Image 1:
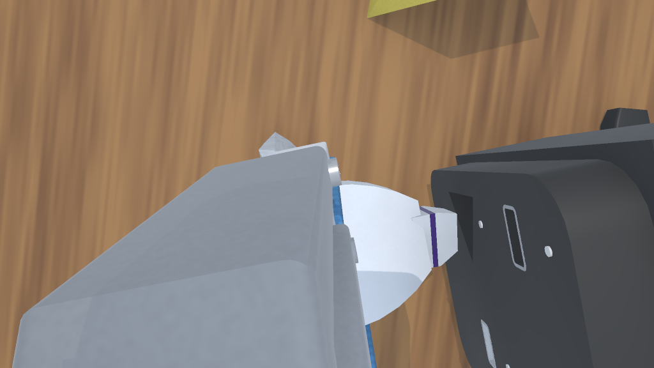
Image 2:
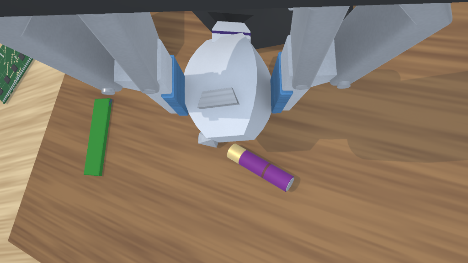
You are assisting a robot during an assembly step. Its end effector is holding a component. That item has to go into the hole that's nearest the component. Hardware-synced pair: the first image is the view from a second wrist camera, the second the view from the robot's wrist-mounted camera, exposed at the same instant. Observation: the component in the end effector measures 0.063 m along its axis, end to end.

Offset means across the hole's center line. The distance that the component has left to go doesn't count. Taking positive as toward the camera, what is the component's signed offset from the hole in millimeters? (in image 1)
+1.2 mm
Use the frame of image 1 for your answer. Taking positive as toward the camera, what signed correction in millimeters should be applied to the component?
-1.2 mm
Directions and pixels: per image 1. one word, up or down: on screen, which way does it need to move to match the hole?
up
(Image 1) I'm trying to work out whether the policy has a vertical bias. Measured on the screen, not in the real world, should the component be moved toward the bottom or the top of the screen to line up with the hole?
Top
